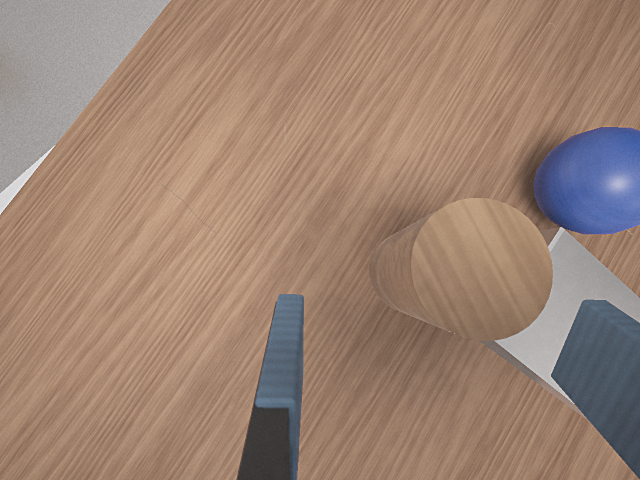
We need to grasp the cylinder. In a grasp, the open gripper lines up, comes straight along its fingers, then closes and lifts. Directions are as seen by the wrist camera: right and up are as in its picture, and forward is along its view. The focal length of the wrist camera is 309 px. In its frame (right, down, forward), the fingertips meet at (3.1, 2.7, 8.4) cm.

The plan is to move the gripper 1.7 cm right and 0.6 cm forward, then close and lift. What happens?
It slips out as the fingers close.

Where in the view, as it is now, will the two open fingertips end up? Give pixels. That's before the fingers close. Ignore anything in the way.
(363, 328) and (605, 333)

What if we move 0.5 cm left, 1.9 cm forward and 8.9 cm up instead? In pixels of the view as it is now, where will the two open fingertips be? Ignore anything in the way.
(291, 49) and (503, 55)

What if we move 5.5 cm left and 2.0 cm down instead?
(100, 409) and (362, 413)

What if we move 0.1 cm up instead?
(303, 333) and (564, 337)

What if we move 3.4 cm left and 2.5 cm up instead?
(177, 243) and (439, 248)
